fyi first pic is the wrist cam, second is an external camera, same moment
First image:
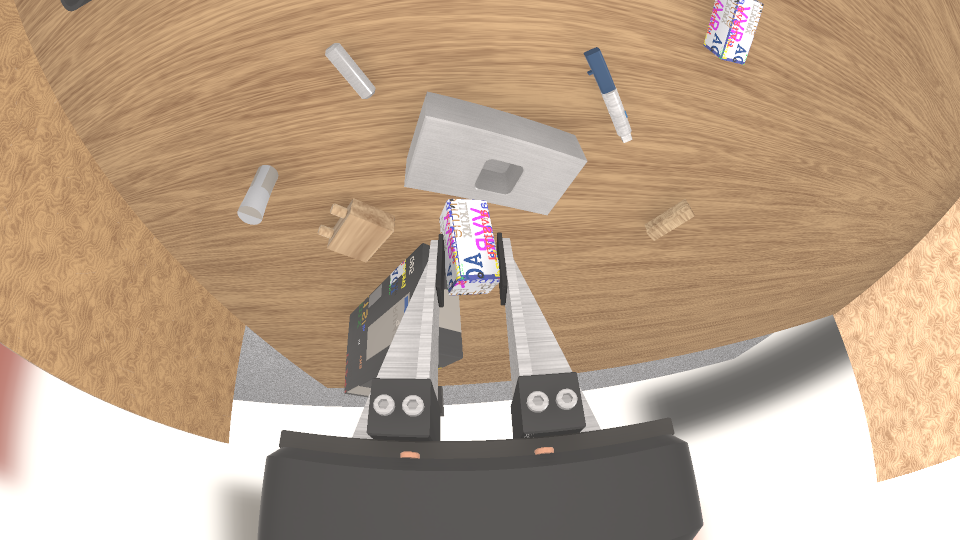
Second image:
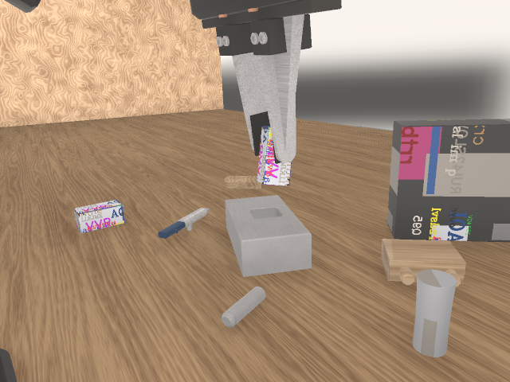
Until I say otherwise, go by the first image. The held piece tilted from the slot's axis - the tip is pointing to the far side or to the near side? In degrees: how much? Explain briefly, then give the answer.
Tip at (462, 210)
30 mm back along its center line: (472, 273)
If it were straight, that would be at (466, 267)
The difference has a component of 8.4 px to the far side
At about 1.38 px/mm, that's 8.4 / 1.38 = 6.1 mm
Its tail end leans asin(6.1 / 30) = 12° that way, so its tip points to the near side
Answer: 12° to the near side

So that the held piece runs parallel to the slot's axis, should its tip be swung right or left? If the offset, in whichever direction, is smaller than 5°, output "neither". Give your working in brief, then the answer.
Tip at (462, 210)
30 mm back along its center line: (472, 273)
If it were straight, that would be at (466, 267)
The difference has a component of 4.0 px right
At about 2.51 px/mm, that's 4.0 / 2.51 = 1.6 mm
Its tail end leans asin(1.6 / 30) = 3° that way, so its tip points left
Answer: neither

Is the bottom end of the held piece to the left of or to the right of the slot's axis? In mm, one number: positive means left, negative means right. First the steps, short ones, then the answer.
Tip at (462, 210), slot at (499, 178)
Gap along the axis ≈ 27.2 mm
Pushed straight in, it lands at (459, 170)
Its miss has a component of 38.4 px left
Scale that way ≈ 2.0 px/mm
Offset = 38.4 / 2.0 = 19.2 mm
Answer: 19.2

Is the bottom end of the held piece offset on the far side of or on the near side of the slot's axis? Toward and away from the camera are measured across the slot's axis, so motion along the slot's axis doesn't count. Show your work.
The first image: tip at (462, 210), slot at (499, 178)
The second image: tip at (272, 183), slot at (265, 212)
Let g be the gap along the axis, d the offset away from the first image's camera, and s the offset to the right in the first image
s ≈ -19.2 mm
In the first image it looks 11.0 mm out along the axis: 0.68 g + 0.73 d + 0.06 s = 11.0
In the second image it looks 18.7 mm out along the axis: 0.94 g + 0.21 d + 0.27 s = 18.7
Solving: g = 27.4 mm, d = -8.9 mm
Answer: Near side

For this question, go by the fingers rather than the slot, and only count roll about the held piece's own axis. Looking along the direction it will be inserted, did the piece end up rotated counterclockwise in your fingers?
No

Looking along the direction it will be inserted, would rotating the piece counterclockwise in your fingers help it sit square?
Yes
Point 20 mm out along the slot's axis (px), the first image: (504, 206)
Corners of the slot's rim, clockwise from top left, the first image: (487, 158), (525, 168), (509, 196), (473, 188)
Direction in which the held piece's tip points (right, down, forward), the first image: [-0.16, -0.92, 0.36]
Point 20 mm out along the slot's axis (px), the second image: (265, 185)
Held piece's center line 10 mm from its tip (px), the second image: (274, 168)
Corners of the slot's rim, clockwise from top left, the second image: (249, 209), (276, 206), (283, 215), (254, 218)
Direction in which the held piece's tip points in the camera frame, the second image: [-0.09, 0.99, 0.12]
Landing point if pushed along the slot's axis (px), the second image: (273, 222)

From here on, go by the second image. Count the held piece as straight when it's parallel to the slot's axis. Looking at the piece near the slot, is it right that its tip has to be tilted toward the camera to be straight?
No

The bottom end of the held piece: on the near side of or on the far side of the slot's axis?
Near side

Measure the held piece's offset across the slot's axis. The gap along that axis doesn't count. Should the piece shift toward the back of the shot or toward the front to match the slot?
Toward the back
